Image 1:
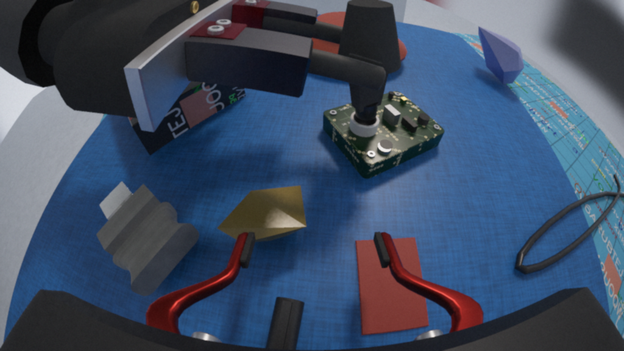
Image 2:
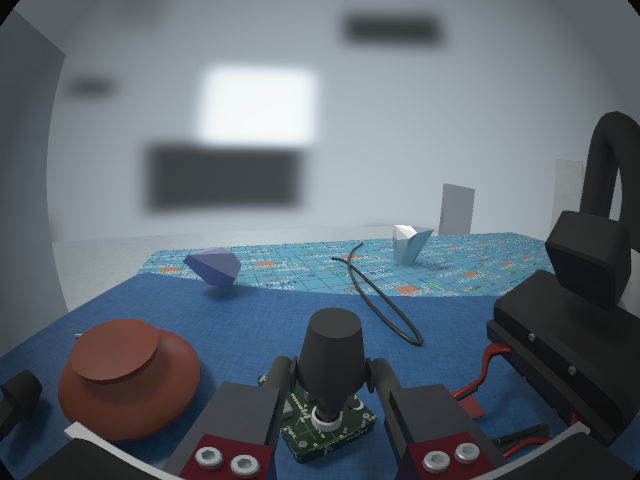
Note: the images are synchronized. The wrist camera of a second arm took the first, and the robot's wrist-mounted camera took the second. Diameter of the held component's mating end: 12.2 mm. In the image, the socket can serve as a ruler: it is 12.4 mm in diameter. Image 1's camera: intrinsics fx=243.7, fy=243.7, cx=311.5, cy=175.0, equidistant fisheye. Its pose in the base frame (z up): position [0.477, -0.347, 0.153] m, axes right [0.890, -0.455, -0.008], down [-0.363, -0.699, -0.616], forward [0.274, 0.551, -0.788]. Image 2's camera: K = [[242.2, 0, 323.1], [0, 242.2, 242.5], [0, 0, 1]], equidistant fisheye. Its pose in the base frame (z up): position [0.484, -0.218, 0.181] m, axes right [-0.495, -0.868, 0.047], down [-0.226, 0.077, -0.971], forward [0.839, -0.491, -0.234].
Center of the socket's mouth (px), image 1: (365, 118)
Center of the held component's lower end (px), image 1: (365, 114)
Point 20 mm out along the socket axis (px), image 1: (370, 88)
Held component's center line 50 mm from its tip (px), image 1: (369, 27)
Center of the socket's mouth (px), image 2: (327, 413)
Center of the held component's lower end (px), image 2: (327, 410)
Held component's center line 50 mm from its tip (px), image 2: (333, 344)
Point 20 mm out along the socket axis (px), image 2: (329, 390)
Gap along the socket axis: 2.9 mm
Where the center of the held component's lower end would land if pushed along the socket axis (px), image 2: (327, 413)
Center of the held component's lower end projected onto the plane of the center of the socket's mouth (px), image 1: (365, 118)
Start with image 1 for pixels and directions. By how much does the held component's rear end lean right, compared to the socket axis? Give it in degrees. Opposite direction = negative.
-4.7
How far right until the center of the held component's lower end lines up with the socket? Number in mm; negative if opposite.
0.0
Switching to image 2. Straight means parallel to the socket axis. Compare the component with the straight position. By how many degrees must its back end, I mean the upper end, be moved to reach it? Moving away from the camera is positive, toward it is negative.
+4.7°
